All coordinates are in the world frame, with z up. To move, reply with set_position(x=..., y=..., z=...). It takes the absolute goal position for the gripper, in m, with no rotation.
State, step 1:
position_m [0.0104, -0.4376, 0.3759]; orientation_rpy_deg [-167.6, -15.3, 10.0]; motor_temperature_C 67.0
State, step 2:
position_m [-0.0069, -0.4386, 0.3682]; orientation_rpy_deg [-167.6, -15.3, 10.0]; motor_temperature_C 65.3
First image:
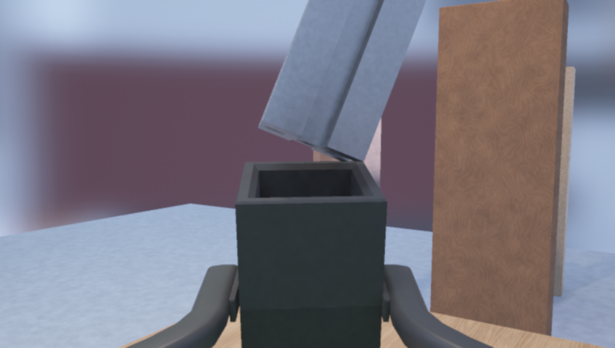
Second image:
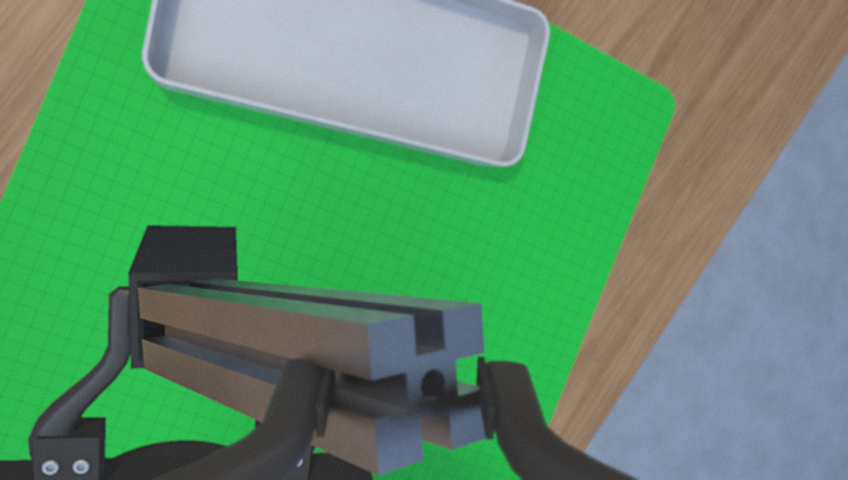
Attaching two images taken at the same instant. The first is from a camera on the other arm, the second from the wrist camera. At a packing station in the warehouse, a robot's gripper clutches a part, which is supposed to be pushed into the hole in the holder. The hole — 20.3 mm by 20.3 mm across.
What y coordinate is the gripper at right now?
-0.4386 m

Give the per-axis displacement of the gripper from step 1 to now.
[-0.0173, -0.0010, -0.0077]
